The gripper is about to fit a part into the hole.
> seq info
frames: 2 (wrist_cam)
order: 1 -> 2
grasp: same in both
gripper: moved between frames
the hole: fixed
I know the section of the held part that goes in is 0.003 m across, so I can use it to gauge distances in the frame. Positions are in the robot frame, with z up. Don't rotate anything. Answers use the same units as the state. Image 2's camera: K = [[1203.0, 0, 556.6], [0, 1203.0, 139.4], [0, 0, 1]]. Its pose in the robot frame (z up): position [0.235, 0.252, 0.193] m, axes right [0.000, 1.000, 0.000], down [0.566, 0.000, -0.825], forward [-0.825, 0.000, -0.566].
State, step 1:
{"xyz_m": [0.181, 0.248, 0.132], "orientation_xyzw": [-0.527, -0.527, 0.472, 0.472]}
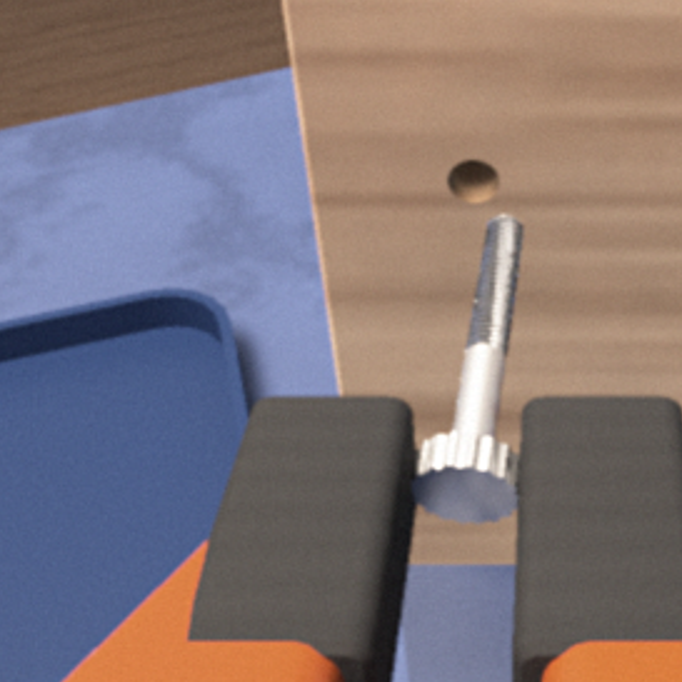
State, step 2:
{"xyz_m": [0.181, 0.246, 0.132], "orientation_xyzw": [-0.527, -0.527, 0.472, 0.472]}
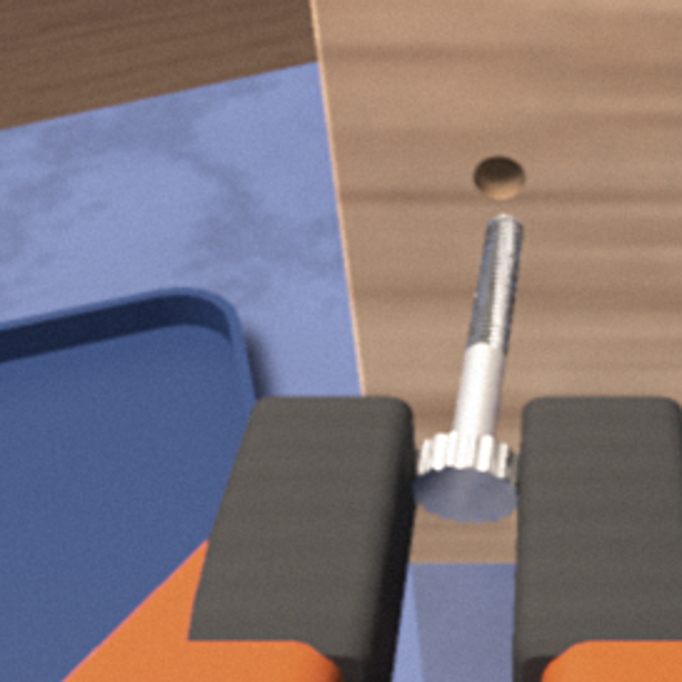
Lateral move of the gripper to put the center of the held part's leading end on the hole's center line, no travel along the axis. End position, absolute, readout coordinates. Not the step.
[0.181, 0.245, 0.131]

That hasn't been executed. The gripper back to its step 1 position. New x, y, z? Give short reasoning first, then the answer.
Now at [0.181, 0.246, 0.132]
Move by [0.000, 0.002, 0.000]
x: 0.181 + 0.000 = 0.181
y: 0.246 + 0.002 = 0.248
z: 0.132 + 0.000 = 0.132
=> [0.181, 0.248, 0.132]
